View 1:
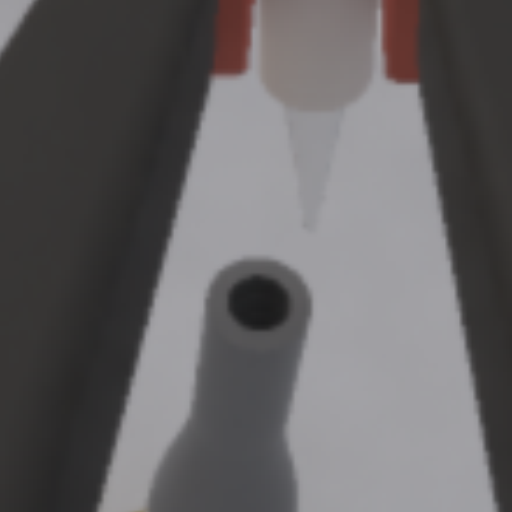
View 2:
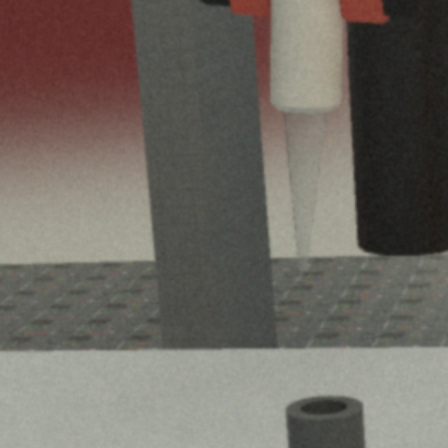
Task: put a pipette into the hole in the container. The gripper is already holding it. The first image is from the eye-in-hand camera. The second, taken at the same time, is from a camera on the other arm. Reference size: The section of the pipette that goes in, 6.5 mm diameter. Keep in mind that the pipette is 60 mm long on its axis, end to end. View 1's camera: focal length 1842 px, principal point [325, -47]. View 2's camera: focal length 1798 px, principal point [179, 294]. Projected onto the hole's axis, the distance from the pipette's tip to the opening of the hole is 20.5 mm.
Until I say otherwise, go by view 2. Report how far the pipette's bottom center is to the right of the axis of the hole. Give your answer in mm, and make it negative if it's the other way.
-1.7

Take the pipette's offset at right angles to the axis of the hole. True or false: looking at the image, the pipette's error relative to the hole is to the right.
False

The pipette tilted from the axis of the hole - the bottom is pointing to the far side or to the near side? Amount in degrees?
far side, 2.2°

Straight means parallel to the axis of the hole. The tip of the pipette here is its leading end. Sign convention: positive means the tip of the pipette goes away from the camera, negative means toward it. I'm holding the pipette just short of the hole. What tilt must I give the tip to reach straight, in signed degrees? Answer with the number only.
-2.2

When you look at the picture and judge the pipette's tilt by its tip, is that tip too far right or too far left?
The tip is too far left.

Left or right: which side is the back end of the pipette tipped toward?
Right

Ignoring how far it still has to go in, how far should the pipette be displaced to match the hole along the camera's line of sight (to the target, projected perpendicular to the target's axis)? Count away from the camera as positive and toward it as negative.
-4.3 mm

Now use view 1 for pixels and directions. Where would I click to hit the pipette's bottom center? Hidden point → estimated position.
[309, 226]

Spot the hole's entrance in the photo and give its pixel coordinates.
[259, 303]

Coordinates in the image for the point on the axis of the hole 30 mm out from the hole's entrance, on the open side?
[288, 140]

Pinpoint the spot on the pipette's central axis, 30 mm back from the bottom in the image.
[317, 33]

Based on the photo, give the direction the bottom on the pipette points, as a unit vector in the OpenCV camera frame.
[-0.03, 0.67, 0.74]

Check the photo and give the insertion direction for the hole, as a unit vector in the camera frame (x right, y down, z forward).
[-0.12, 0.67, 0.74]

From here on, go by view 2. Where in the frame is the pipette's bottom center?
[302, 268]

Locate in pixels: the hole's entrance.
[324, 407]

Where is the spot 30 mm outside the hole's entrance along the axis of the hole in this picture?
[310, 211]

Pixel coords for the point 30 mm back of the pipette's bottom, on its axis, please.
[306, 69]

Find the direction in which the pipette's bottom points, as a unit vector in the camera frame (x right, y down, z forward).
[0.00, 0.96, 0.28]

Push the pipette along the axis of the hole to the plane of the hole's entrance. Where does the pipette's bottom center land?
[312, 399]

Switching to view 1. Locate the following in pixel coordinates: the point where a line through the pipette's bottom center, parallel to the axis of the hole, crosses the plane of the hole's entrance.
[288, 332]
